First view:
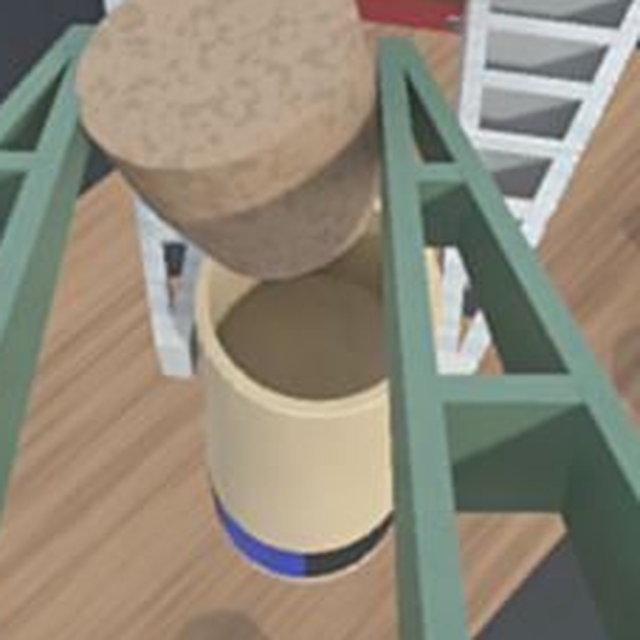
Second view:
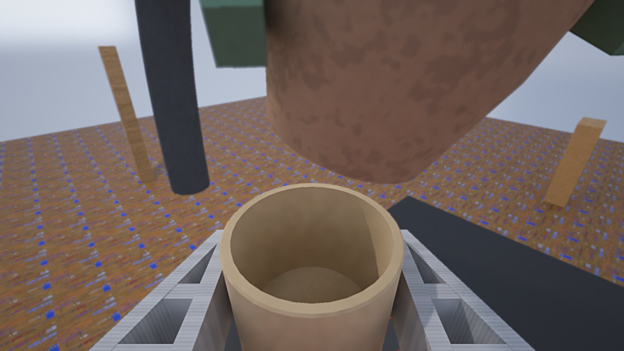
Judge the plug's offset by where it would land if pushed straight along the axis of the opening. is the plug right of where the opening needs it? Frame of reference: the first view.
no
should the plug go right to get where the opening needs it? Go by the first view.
yes
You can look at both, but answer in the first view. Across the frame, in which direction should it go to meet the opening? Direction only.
right
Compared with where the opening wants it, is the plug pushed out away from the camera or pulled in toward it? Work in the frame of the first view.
Pushed out
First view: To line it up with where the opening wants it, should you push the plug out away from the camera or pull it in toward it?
Pull in
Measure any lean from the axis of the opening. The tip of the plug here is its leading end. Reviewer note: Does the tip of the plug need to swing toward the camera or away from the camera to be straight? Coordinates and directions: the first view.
The tip needs to swing 8° away from the camera.
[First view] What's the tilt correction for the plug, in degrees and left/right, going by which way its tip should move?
16° left
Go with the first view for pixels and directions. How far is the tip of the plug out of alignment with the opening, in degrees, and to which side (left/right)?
16 degrees, right
